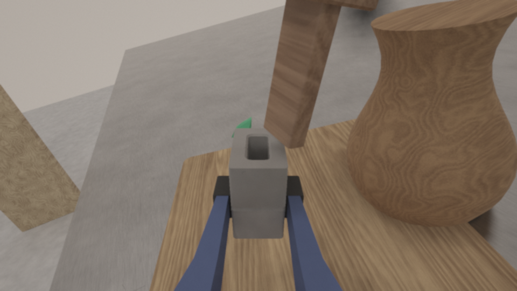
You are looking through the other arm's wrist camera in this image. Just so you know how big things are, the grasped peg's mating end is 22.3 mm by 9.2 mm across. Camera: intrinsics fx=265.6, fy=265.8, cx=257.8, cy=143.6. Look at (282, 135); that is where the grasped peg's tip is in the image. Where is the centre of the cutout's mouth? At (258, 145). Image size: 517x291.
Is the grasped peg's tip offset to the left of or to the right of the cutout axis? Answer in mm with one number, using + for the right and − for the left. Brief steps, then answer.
Tip at (282, 135), cutout at (258, 145)
Gap along the axis ≈ 7.5 mm
Pushed straight in, it lands at (282, 149)
Its miss has a component of 23.9 px to the right
Scale that way ≈ 2.07 px/mm
Offset = 23.9 / 2.07 = 11.5 mm
Final answer: +11.5
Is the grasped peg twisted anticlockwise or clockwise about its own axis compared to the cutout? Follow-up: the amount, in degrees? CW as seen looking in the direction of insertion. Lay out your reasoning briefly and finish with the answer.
Across its tip, its midline runs from (274, 136) to (290, 134)
Matched to the cutout, that would run from (273, 134) to (292, 137)
So it's rolled about 30° anticlockwise
Final answer: anticlockwise, 30°
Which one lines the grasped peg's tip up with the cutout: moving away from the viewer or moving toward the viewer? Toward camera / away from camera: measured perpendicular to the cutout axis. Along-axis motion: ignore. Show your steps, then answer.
Tip at (282, 135), cutout at (258, 145)
Gap along the axis ≈ 7.5 mm
Pushed straight in, it lands at (282, 149)
Its miss has a component of 3.4 px toward the viewer
Scale that way ≈ 1.05 px/mm
Offset = 3.4 / 1.05 = 3.2 mm
Final answer: away
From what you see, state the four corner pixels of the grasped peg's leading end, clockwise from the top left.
(262, 126), (277, 124), (305, 146), (288, 149)
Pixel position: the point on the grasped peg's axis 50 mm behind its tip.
(308, 17)
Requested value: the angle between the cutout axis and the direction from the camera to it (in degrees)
60°
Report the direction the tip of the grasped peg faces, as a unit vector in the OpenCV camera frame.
[-0.15, 0.86, 0.49]
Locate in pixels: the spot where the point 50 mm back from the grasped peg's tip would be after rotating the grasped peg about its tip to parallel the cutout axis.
(288, 16)
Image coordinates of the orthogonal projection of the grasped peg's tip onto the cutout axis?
(258, 131)
